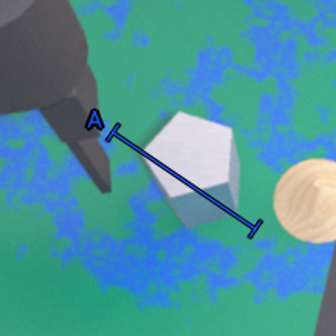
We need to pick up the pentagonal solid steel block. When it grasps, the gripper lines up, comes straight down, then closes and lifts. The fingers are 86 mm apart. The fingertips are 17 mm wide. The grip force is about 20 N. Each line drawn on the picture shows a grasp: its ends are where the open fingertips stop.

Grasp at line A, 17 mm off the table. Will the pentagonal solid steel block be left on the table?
No.
